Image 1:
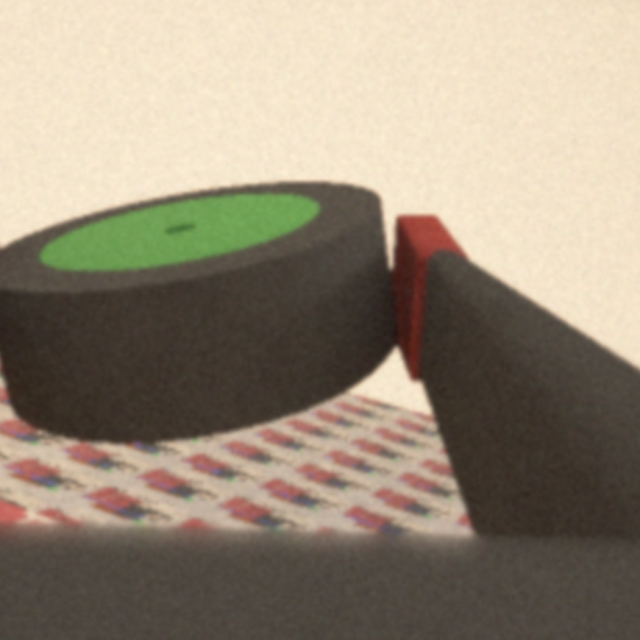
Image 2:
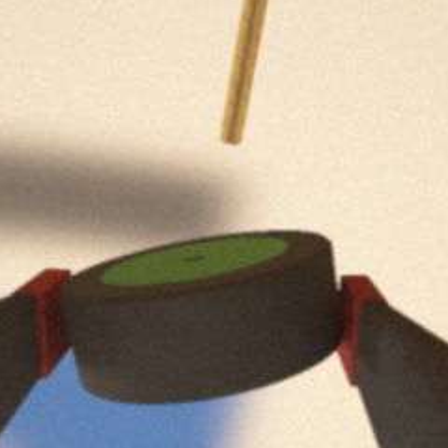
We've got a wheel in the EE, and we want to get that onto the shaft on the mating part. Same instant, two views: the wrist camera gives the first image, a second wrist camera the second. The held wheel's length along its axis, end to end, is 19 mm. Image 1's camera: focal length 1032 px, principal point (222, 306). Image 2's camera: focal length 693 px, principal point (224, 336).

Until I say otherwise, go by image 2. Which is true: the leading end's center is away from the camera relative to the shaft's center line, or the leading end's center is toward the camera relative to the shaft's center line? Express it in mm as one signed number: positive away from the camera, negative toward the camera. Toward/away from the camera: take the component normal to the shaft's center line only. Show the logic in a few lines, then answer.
Image 2: leading end at (194, 259), shaft at (230, 142)
Image 1: leading end at (203, 361), shaft at (150, 529)
Let g be the gap along the axis, d the offset away from image 2's camera, and s the offset to the right in image 2
s ≈ -2.8 mm
In image 2 it looks 22.7 mm out along the axis: 0.98 g - 0.2 d = 22.7
In image 1 it looks 23.4 mm out along the axis: 0.94 g + 0.35 d + 0.01 s = 23.4
Solving: g = 23.8 mm, d = 3.1 mm
Answer: +3.1
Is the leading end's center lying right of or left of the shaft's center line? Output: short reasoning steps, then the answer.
Leading end at (194, 259), shaft at (230, 142)
Gap along the axis ≈ 23.8 mm
Pushed straight on, it lands at (215, 136)
Its miss has a component of 15.6 px left
Scale that way ≈ 5.64 px/mm
Offset = 15.6 / 5.64 = 2.8 mm
Answer: left
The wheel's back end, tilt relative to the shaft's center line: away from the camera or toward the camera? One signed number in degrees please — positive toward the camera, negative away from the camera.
+10
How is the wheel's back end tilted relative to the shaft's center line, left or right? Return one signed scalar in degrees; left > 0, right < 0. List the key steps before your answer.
Leading end at (194, 259)
10 mm back along its center line: (203, 307)
If it were straight, that would be at (186, 305)
The difference has a component of 16.9 px right
At about 5.0 px/mm, that's 16.9 / 5.0 = 3.4 mm
Its back end leans asin(3.4 / 10) = 20° that way, so its leading end points left
Answer: -20
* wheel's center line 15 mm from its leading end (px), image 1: (184, 256)
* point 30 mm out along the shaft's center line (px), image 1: (190, 317)
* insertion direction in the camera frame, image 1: [-0.19, 0.97, 0.14]
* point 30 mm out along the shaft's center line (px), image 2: (202, 296)
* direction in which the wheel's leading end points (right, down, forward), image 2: [-0.17, -0.94, -0.29]
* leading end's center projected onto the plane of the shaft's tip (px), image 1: (172, 524)
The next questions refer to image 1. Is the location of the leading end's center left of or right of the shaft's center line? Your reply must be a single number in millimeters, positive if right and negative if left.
+2.9
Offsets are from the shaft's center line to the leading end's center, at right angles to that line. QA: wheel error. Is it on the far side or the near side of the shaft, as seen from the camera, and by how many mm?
Far side, 3.2 mm
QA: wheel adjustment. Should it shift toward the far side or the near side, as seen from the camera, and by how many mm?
Near side, 3.2 mm
